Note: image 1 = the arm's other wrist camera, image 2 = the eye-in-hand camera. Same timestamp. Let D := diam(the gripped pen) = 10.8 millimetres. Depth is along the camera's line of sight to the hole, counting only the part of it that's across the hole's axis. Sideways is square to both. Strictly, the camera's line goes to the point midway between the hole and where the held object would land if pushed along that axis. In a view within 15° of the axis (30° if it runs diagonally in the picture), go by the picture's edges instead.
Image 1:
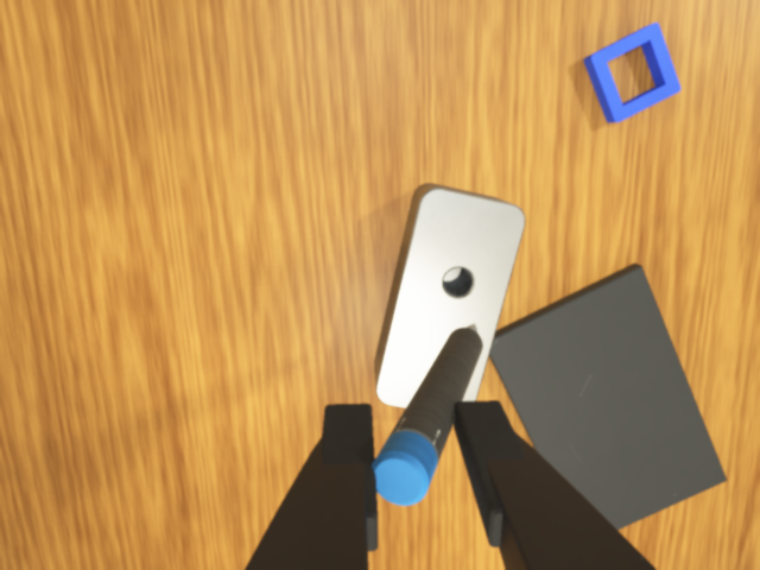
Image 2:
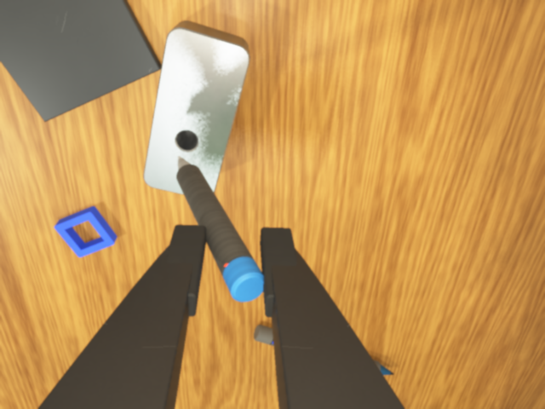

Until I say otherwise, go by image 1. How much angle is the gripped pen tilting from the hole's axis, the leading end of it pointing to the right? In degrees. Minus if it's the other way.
20

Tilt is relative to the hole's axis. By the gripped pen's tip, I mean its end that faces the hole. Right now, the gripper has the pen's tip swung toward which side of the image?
Right

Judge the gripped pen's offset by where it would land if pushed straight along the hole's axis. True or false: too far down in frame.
True

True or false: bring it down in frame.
False

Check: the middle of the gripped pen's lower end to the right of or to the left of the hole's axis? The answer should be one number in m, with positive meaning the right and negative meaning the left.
-0.0004

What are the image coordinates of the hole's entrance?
(458, 282)

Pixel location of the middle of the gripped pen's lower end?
(474, 324)

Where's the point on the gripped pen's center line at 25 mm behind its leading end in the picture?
(462, 350)

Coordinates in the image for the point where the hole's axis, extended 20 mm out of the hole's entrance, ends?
(468, 296)

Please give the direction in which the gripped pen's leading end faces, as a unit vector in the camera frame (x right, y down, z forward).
[0.30, -0.23, 0.93]

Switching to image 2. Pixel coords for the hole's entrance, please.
(186, 141)

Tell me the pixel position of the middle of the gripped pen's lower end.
(178, 156)

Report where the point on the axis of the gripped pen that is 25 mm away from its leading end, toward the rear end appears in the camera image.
(191, 180)

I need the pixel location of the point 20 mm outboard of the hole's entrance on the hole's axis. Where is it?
(182, 156)

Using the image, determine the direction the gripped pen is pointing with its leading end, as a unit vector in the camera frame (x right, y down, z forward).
[-0.39, -0.49, 0.78]

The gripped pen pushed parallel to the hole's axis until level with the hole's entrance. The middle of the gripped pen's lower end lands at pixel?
(187, 130)

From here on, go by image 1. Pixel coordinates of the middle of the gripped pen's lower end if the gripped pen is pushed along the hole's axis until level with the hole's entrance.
(456, 297)

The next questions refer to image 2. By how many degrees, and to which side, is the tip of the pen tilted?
19° to the left

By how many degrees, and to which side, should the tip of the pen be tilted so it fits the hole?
19° to the right
